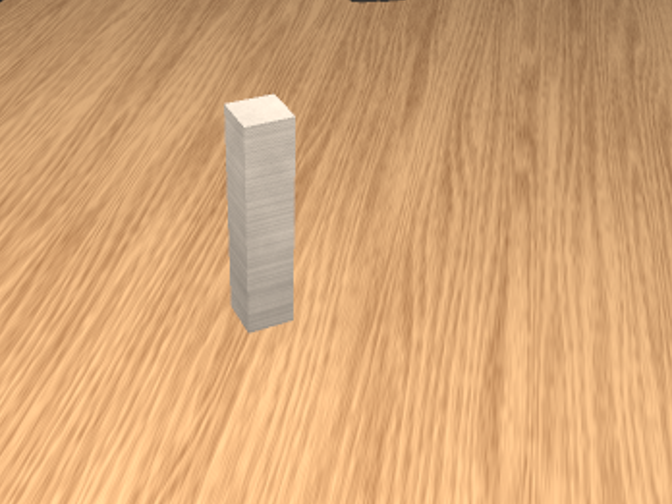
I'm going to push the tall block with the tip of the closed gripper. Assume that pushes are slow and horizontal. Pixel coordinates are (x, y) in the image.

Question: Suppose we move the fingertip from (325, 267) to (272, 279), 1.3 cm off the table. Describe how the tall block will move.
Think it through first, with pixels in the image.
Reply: In the image, it goes mostly left.
The center of mass is at (260, 219). Projected to the push's height, it's at (261, 292).
The push's line passes above the center of mass.
Pushing left, above the center of mass, turns it counterclockwise.
Answer: It slides, and turns counterclockwise by about 35° (seen from above).
